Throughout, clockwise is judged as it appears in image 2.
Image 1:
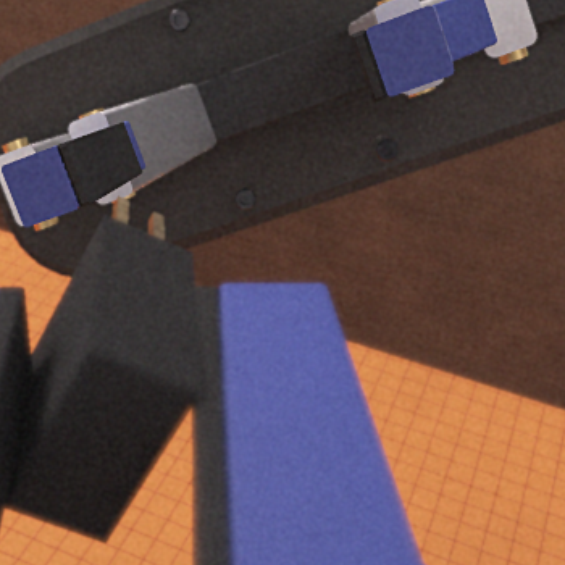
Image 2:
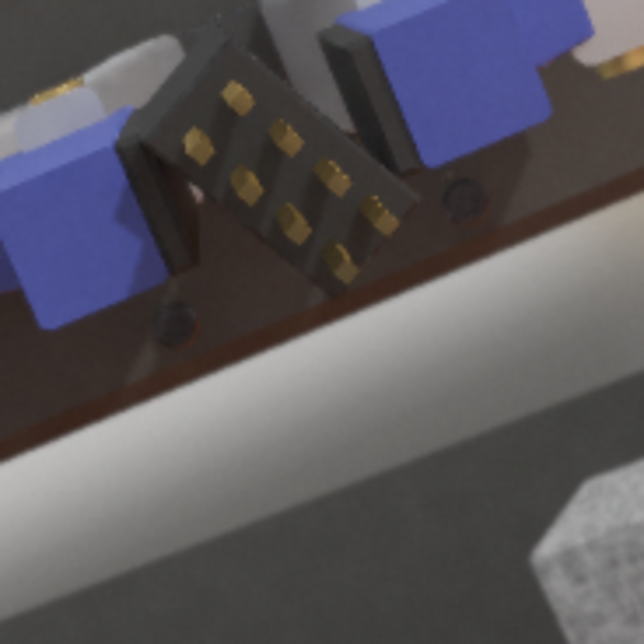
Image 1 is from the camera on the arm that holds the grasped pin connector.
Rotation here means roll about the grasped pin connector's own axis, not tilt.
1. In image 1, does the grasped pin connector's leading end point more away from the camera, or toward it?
Away
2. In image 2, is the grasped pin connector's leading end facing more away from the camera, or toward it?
Toward
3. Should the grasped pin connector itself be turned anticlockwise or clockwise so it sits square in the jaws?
Clockwise
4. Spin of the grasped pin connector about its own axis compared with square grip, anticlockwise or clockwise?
Anticlockwise
